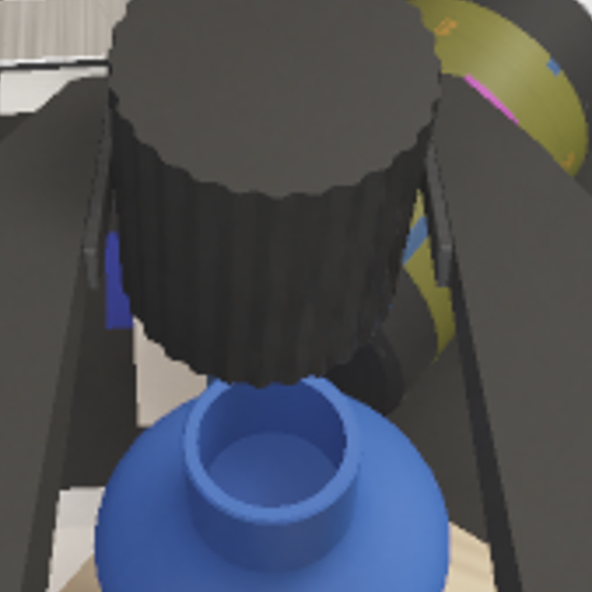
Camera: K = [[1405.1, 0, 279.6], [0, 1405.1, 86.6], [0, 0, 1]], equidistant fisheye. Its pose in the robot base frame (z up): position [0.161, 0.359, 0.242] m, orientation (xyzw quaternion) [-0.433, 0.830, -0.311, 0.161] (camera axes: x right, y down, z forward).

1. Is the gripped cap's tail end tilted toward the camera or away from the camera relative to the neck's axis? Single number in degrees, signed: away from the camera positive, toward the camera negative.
-1
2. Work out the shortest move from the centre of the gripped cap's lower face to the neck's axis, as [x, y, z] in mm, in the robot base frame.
[0.2, -1.5, 0.0]
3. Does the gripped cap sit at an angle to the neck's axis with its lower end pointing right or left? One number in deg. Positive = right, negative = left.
-3
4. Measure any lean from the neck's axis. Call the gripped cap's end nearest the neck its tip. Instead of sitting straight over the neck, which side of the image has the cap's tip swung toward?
Left
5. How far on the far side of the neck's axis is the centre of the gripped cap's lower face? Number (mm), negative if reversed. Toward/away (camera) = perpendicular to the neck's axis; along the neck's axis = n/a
-1.0
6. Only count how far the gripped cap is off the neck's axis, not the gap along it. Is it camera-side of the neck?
Yes.
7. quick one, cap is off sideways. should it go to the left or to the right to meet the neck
to the right
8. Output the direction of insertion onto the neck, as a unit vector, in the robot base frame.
[0.00, 0.00, -1.00]
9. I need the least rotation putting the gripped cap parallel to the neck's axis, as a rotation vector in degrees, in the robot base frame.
[-2, 3, 0]
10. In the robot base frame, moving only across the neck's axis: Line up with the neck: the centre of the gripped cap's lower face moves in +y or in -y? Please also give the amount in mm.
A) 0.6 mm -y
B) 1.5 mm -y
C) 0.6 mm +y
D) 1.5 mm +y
B
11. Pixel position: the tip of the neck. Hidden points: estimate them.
(271, 440)
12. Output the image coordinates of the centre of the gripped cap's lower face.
(258, 265)
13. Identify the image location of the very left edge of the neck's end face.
(184, 440)
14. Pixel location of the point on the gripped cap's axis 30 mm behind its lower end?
(274, 72)
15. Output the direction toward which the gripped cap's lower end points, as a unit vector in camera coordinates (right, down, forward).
[-0.05, 0.64, 0.77]
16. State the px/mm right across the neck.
8.0
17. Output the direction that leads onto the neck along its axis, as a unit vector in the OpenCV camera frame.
[0.00, 0.66, 0.75]
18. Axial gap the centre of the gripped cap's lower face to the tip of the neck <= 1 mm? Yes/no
No
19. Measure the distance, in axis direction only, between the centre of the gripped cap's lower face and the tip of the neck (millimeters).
41.3 mm
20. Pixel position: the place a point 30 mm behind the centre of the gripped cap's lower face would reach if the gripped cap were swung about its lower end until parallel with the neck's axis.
(255, 66)
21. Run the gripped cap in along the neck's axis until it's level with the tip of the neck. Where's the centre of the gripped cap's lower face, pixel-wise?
(262, 447)
